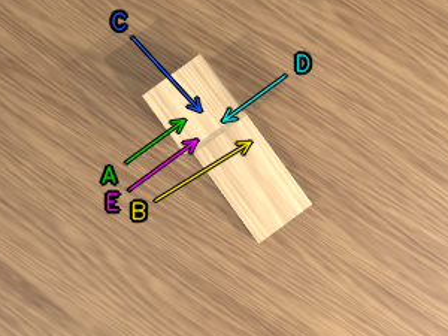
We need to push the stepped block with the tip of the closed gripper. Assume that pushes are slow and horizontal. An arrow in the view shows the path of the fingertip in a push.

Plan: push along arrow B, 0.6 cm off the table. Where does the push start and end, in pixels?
From (155, 200) to (250, 142)

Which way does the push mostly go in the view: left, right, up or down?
right

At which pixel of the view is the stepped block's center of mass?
(213, 127)

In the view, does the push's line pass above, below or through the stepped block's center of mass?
Below it

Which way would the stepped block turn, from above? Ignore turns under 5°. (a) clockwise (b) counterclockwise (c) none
b
